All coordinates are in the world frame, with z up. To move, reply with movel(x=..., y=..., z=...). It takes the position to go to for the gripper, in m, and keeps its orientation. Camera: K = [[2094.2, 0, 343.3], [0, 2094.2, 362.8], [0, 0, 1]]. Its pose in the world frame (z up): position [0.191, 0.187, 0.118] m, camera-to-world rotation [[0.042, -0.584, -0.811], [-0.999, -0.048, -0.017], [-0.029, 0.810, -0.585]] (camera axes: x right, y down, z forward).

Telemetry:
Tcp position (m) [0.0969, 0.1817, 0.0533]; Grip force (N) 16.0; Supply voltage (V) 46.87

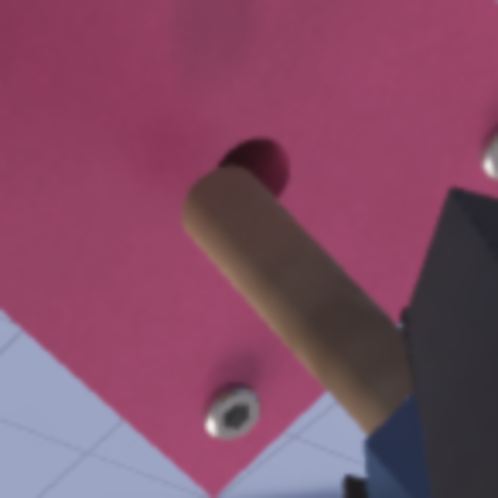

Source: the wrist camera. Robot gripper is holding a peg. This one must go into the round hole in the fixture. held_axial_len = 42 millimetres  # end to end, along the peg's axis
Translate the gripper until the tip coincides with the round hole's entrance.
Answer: movel(x=0.0942, y=0.1801, z=0.0486)
